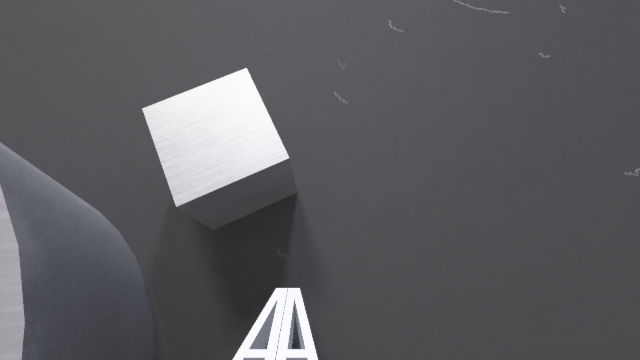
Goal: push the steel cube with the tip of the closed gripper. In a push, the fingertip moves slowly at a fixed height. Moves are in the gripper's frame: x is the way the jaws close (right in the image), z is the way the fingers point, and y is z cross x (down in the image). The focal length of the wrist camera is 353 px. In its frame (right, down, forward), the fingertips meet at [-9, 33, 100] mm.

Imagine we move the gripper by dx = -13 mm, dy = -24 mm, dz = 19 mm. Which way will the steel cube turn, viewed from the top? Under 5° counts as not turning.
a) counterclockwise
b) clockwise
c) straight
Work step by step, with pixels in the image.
The push goes from [288, 294] to [249, 192].
In the image, it goes mostly up.
The center of mass is at [228, 155]. Projected to the push's height, it's at [233, 162].
The push's line passes through the center of mass.
Pushing up, through the center of mass, slides it with almost no turn.
Answer: c

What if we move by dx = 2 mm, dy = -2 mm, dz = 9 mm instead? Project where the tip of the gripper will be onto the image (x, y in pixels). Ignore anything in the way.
[297, 270]
